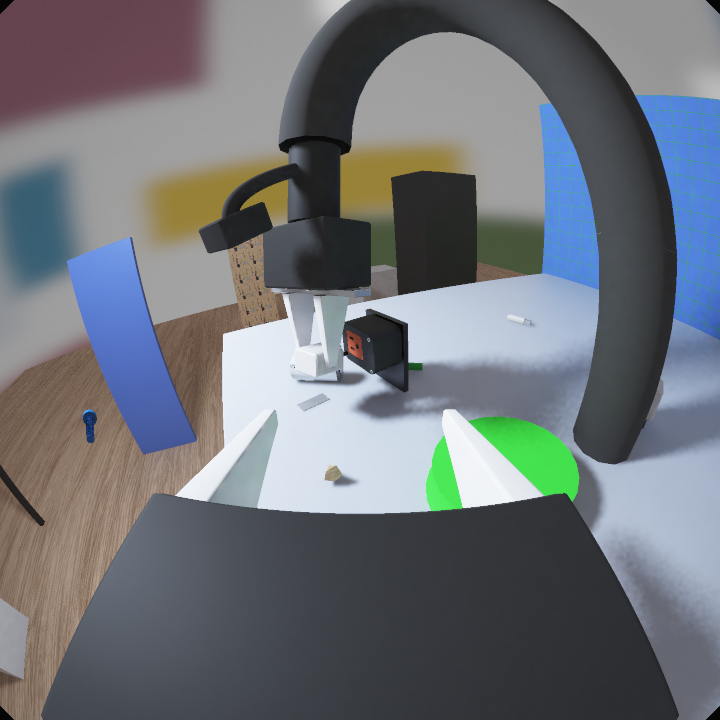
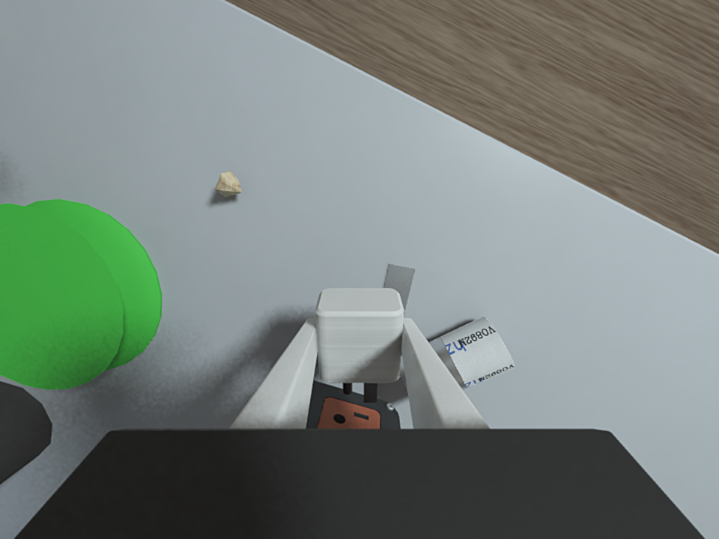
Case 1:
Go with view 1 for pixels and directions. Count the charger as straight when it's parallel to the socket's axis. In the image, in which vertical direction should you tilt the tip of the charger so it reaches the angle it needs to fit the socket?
Up
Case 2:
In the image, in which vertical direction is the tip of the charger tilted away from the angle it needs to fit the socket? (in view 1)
Down
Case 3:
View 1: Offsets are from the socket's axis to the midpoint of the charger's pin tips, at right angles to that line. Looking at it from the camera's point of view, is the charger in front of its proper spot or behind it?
behind
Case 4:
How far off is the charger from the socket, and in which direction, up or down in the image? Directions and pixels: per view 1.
3 mm down
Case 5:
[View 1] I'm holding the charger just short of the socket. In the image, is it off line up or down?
down
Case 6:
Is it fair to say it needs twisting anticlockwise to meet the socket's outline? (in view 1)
No
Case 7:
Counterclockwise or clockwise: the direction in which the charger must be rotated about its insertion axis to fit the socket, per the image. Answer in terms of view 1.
clockwise
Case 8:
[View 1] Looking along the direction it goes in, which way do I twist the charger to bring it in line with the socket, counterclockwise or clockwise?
Twist it 5° clockwise.
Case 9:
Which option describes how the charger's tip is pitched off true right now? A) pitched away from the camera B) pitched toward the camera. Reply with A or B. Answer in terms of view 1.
A
